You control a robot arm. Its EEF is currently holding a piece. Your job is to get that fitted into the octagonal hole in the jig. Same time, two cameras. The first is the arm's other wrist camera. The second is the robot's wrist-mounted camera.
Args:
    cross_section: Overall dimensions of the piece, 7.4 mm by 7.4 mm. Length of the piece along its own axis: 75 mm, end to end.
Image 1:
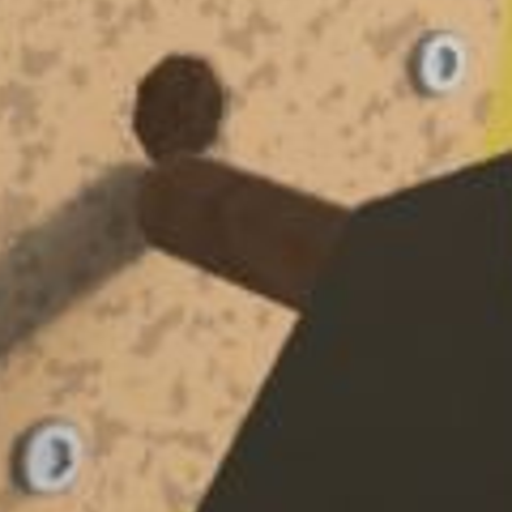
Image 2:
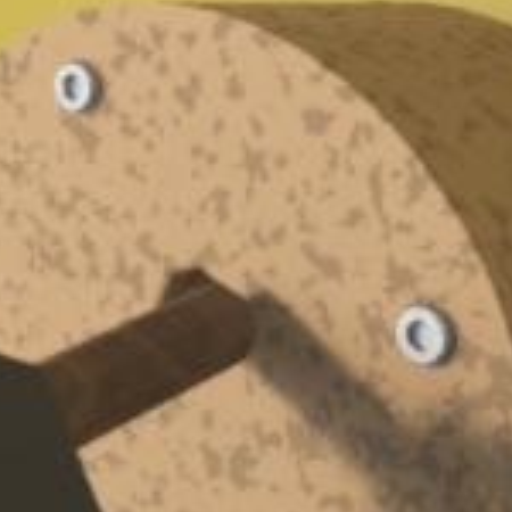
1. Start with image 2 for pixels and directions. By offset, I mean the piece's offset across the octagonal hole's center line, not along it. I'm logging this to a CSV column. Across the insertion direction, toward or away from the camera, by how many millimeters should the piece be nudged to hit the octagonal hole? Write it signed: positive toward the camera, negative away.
-6.6

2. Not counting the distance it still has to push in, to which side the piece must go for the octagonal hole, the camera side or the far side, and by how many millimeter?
To the far side, 6.6 mm.

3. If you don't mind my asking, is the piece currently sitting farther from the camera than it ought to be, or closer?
closer

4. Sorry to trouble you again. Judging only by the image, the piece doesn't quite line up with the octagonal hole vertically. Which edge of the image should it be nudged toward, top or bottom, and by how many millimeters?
Top, 1.4 mm

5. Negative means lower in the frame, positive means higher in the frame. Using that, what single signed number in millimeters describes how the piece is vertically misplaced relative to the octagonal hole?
-1.4 mm

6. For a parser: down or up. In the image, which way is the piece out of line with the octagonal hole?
down

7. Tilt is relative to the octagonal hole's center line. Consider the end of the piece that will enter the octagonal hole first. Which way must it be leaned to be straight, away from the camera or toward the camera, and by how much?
Toward the camera, 5°

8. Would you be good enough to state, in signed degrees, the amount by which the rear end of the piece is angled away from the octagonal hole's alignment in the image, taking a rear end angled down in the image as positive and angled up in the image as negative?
+8°

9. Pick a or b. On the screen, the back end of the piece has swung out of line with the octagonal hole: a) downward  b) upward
a
